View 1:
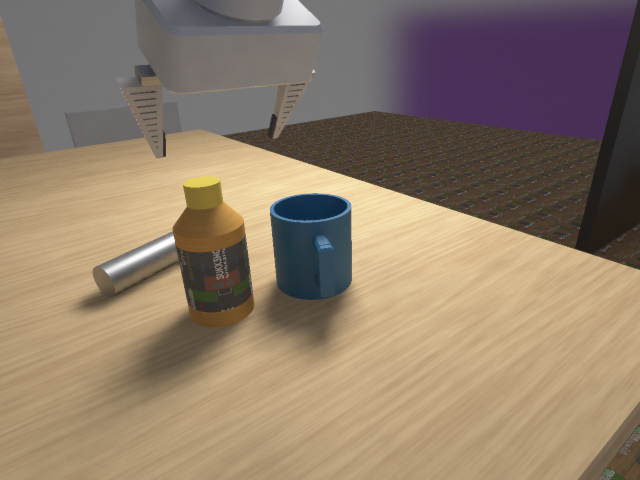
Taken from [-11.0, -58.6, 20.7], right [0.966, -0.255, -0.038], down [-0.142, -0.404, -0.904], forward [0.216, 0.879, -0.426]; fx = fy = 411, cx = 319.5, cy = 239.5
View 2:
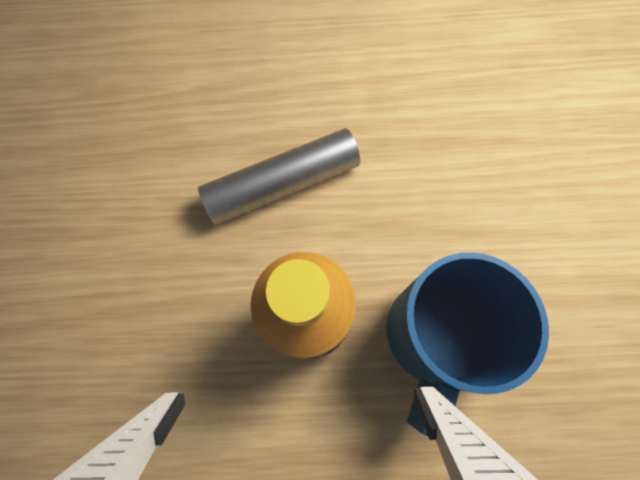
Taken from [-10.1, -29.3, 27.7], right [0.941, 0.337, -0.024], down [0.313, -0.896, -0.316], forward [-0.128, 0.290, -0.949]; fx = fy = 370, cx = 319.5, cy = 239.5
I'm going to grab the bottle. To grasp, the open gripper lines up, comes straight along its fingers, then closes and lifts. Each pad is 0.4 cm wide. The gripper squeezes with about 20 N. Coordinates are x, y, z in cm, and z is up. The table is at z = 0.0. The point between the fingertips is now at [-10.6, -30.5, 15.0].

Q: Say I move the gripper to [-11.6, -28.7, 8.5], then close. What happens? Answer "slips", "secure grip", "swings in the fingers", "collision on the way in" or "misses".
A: slips
